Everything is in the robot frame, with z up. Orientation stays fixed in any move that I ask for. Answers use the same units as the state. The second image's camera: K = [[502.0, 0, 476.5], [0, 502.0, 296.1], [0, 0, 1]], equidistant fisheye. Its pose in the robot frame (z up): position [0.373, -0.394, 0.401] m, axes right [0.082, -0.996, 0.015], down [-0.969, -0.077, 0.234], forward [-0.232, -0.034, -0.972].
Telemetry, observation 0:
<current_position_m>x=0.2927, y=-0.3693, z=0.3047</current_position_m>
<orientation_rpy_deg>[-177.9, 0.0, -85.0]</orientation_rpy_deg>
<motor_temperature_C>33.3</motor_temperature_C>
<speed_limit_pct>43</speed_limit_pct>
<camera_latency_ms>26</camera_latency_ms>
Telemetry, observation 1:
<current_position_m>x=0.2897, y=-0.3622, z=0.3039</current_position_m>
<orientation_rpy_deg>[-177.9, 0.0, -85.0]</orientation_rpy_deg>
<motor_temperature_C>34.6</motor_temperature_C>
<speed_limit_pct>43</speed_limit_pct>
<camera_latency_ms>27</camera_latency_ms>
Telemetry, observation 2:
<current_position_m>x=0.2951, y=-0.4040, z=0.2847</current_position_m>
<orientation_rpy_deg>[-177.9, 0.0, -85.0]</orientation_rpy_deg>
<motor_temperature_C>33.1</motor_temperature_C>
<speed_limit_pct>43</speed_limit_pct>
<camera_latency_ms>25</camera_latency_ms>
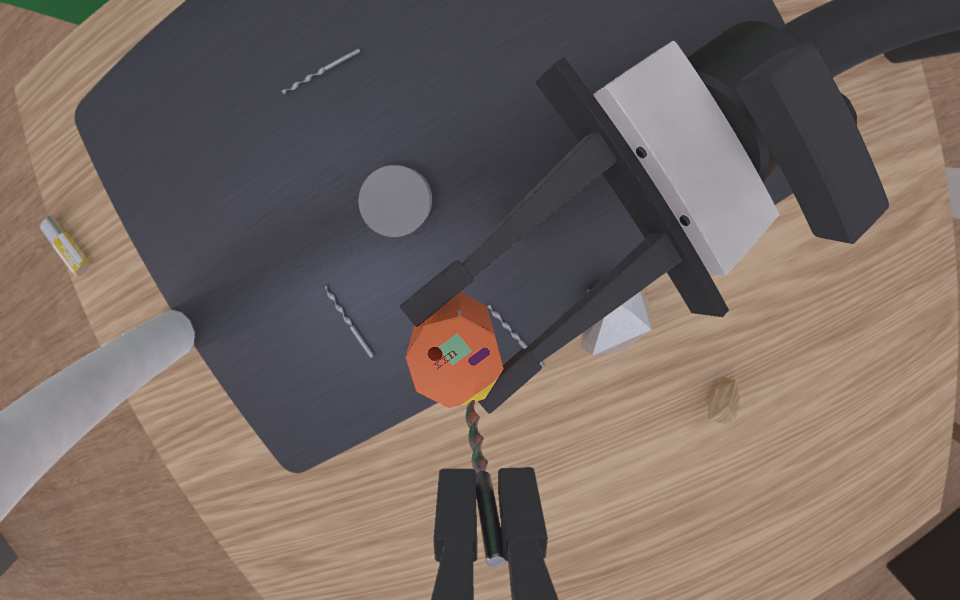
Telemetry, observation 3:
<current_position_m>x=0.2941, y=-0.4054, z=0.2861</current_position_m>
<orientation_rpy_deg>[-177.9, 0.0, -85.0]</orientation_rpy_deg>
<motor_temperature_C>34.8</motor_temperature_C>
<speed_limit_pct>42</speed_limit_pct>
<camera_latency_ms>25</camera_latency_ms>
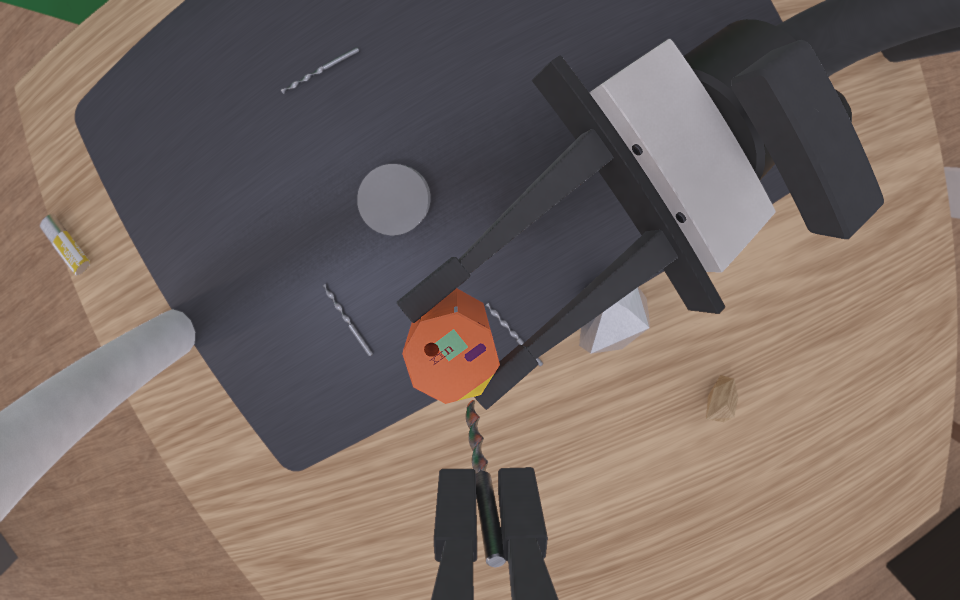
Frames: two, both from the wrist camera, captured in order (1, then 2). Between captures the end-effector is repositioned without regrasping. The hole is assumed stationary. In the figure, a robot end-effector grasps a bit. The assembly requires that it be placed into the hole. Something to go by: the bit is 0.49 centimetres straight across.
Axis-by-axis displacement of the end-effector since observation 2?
x=-0.0010, y=-0.0014, z=0.0014
